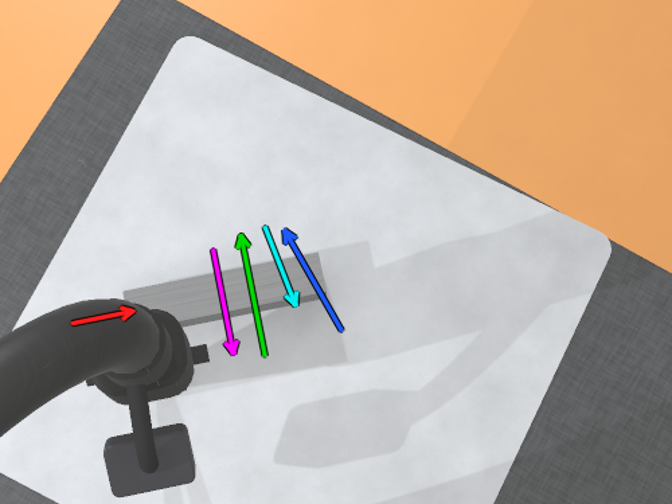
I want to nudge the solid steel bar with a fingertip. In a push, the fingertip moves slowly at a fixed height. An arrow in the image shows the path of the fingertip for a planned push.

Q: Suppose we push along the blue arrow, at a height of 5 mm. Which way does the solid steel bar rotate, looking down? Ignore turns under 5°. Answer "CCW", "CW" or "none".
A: CCW
